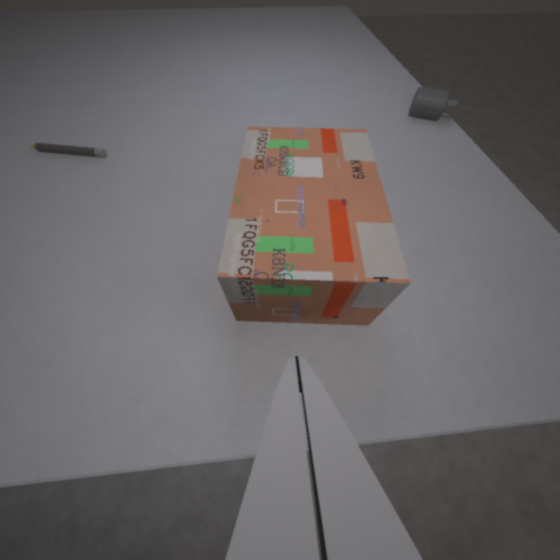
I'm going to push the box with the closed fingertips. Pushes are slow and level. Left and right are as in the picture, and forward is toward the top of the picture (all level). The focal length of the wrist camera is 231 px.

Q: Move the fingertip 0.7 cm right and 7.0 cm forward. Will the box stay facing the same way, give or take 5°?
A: Yes

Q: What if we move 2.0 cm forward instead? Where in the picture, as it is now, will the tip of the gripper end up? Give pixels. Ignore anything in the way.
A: (295, 326)

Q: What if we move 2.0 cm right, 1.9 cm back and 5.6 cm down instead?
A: (320, 404)

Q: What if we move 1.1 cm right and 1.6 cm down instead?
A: (311, 365)

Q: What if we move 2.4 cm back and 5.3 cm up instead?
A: (310, 405)
